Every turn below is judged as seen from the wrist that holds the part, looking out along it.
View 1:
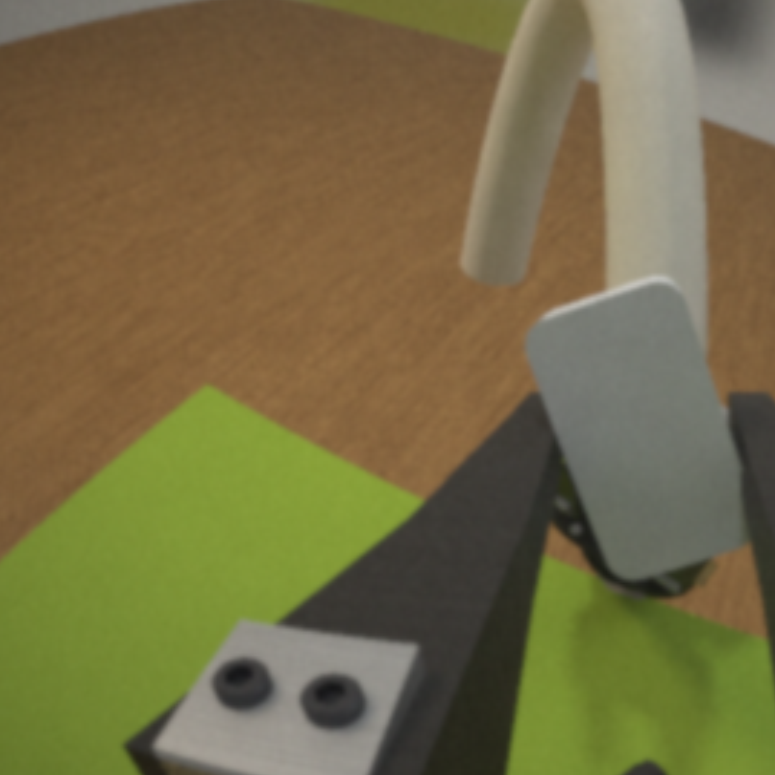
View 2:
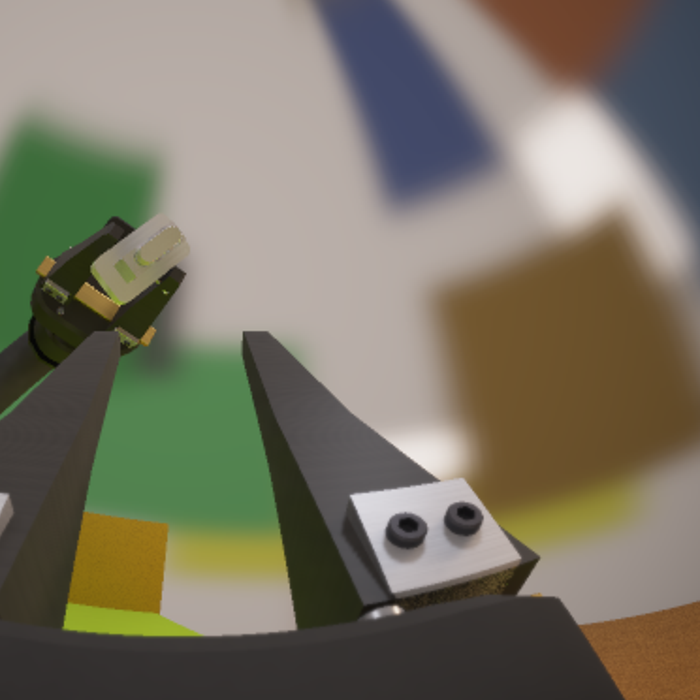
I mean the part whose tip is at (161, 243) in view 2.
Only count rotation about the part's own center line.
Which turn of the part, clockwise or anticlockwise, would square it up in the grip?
Clockwise
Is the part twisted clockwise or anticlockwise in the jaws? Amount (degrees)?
19° anticlockwise
